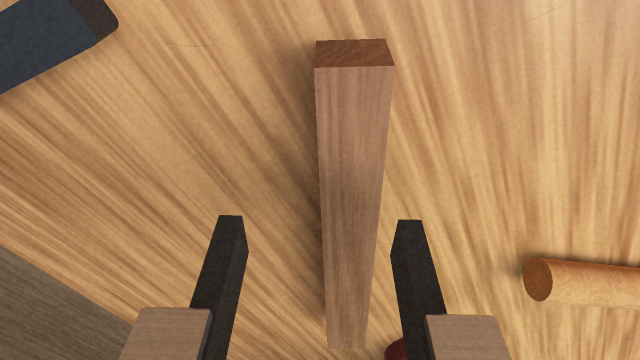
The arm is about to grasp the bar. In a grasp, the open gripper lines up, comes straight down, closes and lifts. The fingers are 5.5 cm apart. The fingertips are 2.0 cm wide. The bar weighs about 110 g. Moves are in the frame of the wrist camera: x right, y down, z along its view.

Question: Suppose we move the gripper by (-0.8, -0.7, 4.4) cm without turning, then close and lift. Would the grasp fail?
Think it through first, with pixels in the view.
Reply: Open fingertips: (250, 203) and (359, 206)
Their height above the table: 2.3 cm
Way in: a finger hits the bar at (371, 225).
Answer: Yes.

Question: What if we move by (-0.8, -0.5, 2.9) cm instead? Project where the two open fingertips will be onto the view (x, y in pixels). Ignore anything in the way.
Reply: (241, 209) and (361, 212)

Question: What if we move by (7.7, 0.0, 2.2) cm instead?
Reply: (433, 223) and (559, 226)

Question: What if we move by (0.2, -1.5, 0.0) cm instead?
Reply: (252, 191) and (398, 195)
